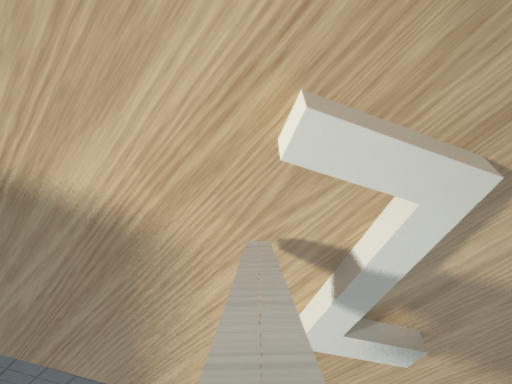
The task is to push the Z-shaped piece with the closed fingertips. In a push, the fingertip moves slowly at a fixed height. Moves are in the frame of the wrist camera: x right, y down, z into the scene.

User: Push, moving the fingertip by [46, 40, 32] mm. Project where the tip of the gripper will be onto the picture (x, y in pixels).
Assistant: [357, 319]

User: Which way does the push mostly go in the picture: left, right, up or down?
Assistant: right

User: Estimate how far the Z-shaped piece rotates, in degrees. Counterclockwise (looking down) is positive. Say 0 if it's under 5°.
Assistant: 17
